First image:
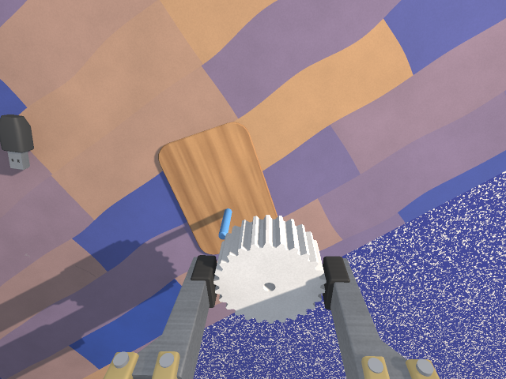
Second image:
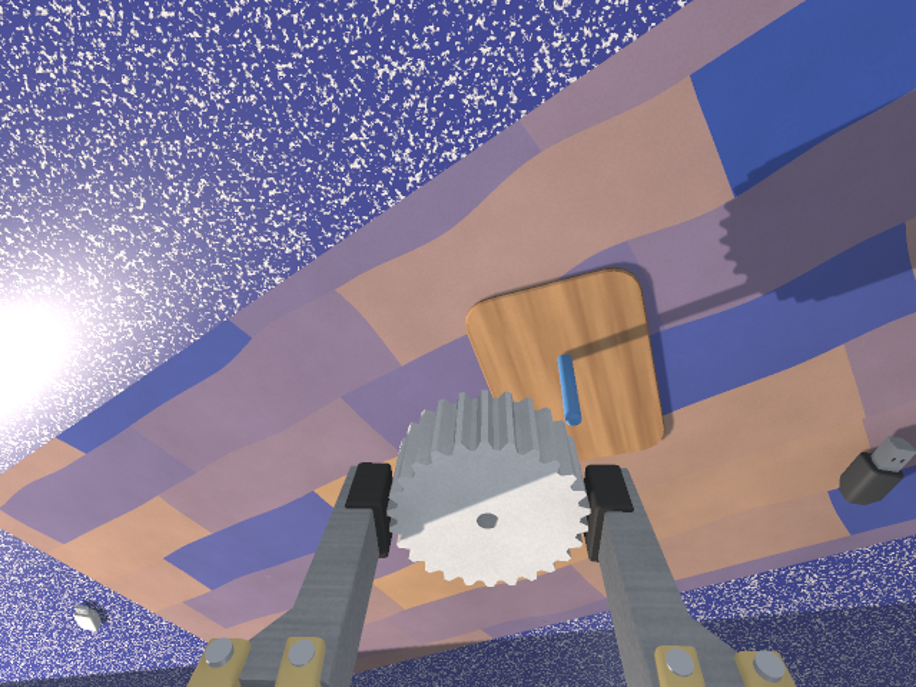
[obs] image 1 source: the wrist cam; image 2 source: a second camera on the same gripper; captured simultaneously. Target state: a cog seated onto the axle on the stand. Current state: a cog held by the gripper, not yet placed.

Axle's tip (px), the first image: x=222, y=236
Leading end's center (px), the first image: x=269, y=255
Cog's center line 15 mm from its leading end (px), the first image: x=269, y=276
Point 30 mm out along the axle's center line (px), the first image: x=215, y=268
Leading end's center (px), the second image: x=487, y=463
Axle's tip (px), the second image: x=573, y=422
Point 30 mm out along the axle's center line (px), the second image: x=585, y=500
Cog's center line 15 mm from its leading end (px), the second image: x=487, y=502
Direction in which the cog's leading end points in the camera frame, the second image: [0.04, -0.48, 0.88]
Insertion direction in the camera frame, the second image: [0.07, -0.58, 0.81]
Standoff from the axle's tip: 18.9 mm
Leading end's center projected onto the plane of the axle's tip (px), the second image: x=489, y=418
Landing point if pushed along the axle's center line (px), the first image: x=268, y=236
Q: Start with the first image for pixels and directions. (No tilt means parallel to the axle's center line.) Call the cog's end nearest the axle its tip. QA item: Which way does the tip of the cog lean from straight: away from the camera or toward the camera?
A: The tip leans 7° toward the camera.
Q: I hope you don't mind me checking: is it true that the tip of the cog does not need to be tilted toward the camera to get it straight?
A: Yes
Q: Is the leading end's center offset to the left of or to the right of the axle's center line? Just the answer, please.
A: Right
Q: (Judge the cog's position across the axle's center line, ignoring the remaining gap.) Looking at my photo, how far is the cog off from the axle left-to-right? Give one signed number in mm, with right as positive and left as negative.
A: +26.7 mm
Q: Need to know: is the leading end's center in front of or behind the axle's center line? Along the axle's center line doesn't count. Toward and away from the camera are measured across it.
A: In front
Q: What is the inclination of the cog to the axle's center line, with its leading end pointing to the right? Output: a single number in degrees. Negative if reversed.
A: 1
